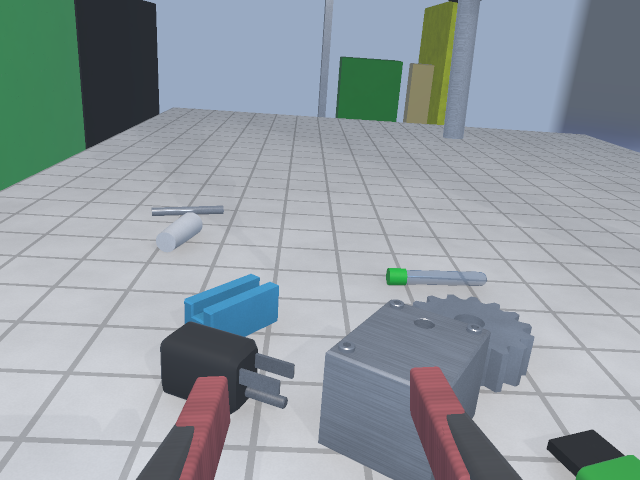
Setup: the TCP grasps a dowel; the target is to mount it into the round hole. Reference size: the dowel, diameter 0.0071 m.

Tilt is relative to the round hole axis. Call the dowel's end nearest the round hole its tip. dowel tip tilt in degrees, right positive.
2
